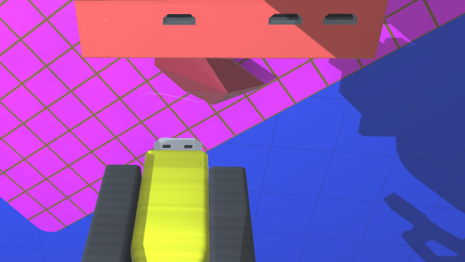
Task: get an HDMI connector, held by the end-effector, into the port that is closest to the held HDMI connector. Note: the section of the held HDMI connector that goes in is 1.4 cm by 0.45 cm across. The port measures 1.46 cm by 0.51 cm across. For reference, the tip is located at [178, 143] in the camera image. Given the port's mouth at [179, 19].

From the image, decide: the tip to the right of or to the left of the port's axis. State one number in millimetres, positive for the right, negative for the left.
3.6

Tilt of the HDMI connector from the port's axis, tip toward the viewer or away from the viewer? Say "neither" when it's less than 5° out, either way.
neither

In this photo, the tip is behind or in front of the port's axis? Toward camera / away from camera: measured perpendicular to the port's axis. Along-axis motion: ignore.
Behind

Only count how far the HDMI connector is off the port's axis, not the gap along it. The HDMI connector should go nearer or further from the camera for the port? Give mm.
Nearer, 0.9 mm.
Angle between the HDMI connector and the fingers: 0°
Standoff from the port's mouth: 88.0 mm
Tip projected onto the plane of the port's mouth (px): [187, 22]
